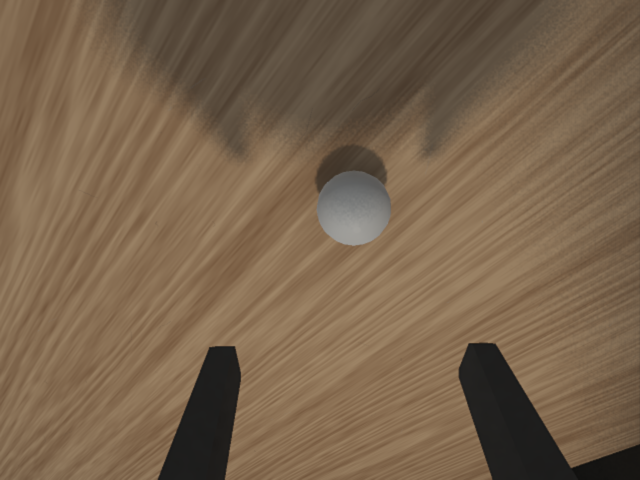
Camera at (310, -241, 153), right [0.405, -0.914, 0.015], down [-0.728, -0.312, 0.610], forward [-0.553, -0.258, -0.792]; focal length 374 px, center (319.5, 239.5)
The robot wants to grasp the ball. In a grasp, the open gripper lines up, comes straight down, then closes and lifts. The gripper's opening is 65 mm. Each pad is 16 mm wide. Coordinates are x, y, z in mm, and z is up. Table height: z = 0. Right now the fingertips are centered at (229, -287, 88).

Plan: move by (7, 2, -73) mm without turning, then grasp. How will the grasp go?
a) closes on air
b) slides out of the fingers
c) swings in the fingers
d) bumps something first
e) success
e

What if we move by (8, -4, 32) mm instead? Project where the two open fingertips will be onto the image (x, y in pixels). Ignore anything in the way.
(243, 475) and (549, 470)

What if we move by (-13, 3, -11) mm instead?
(223, 349) and (420, 347)
